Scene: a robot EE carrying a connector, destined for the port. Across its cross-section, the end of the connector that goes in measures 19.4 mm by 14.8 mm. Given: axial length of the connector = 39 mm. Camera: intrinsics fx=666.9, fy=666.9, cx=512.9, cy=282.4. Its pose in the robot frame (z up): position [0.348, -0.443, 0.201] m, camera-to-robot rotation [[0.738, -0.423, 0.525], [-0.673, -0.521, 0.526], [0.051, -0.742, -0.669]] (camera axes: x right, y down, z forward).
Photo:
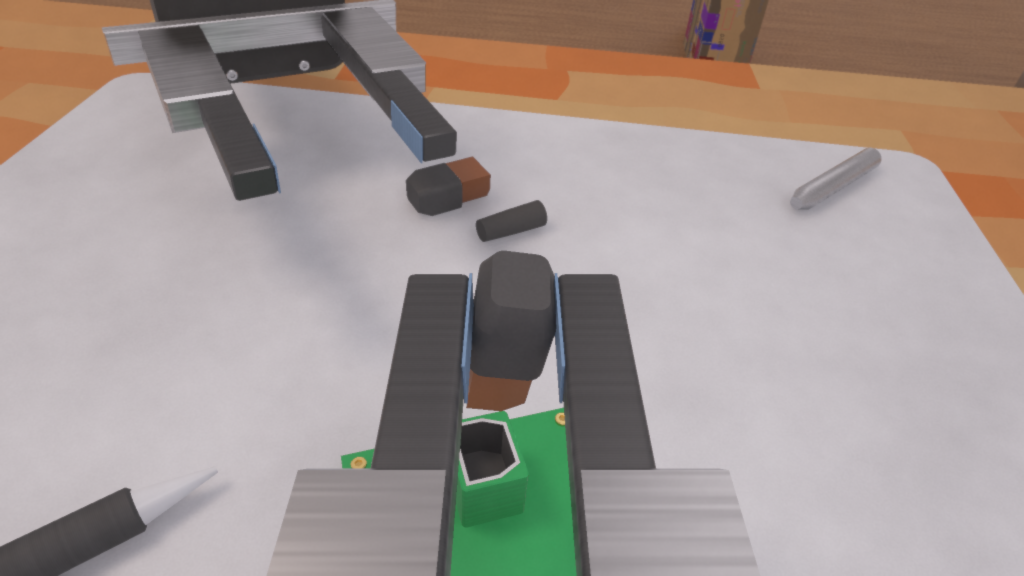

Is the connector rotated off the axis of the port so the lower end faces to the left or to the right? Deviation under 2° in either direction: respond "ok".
left

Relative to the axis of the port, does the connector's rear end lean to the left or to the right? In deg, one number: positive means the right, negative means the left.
6

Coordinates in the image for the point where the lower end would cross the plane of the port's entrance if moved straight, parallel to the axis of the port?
(491, 470)

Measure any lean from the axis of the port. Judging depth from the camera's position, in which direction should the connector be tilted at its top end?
Away from the camera's position

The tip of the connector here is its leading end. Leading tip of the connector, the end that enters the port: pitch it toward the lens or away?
Toward the lens

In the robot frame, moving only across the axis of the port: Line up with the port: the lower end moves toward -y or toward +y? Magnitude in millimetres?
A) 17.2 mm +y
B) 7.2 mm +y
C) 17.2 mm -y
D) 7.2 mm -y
B

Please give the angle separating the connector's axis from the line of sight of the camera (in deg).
34

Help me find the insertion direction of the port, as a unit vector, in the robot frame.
[0.00, 0.00, -1.00]

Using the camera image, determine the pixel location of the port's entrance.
(485, 448)

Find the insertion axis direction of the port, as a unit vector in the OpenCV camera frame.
[-0.05, 0.74, 0.67]

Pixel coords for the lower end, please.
(496, 378)

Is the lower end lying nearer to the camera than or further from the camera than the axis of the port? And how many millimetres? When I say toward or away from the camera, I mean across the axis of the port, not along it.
7.9 mm nearer

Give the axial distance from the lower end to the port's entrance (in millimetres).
43.1

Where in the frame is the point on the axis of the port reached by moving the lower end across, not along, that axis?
(489, 355)

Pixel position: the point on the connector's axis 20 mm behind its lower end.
(508, 332)

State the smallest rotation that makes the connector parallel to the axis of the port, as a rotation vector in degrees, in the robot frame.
[-9, 0, 0]

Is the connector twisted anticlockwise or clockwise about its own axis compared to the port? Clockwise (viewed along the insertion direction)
clockwise

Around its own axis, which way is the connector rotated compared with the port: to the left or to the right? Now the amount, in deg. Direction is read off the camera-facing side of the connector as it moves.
17° left

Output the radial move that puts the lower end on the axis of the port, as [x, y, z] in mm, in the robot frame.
[3.8, 7.2, 0.0]

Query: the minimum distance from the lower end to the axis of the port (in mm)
8.2
